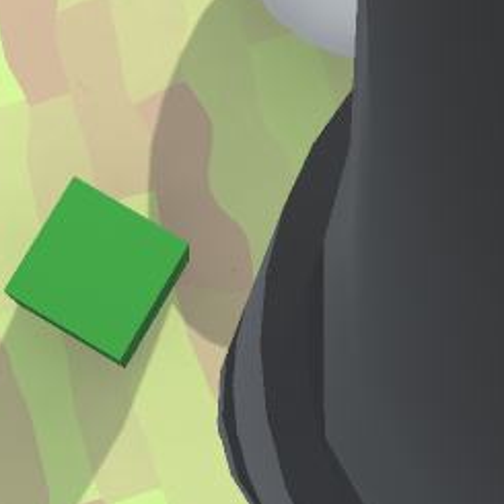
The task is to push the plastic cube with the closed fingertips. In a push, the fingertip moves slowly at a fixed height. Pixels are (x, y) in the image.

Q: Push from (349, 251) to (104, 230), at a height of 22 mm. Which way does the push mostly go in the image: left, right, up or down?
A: left

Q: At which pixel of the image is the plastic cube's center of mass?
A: (100, 275)

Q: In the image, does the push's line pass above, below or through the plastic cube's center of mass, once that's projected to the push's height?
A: Above it

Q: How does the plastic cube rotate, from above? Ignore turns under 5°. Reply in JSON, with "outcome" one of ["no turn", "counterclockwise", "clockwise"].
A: {"outcome": "counterclockwise"}
